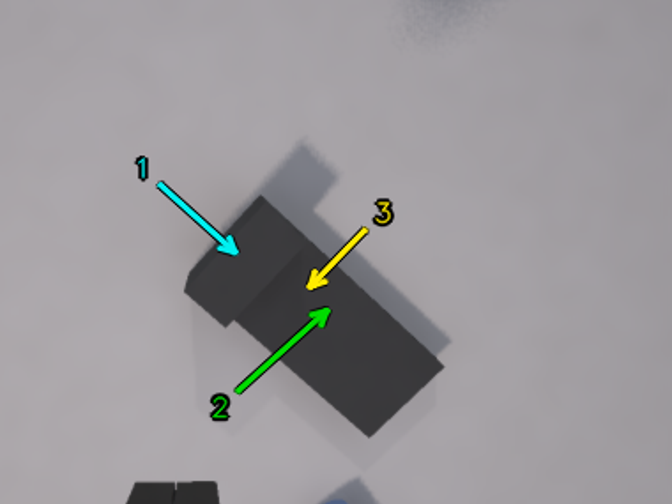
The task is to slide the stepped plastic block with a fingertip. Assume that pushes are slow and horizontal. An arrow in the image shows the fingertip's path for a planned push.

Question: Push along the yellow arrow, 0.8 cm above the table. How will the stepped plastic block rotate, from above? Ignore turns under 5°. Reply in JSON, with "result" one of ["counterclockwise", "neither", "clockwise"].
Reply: {"result": "neither"}
